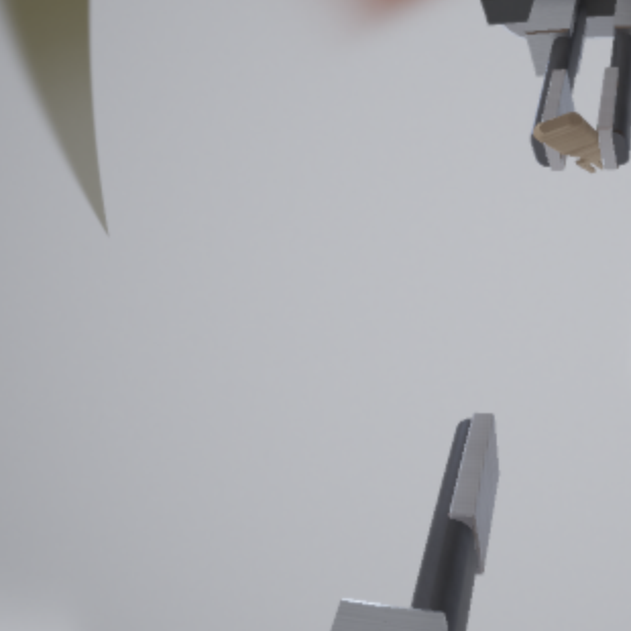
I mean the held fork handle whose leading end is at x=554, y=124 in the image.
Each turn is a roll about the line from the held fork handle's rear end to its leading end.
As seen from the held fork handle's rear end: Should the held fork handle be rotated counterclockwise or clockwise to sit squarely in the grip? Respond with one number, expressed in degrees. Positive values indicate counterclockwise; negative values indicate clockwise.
18
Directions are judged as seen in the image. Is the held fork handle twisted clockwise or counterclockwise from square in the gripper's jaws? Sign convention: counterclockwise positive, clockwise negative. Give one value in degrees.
18
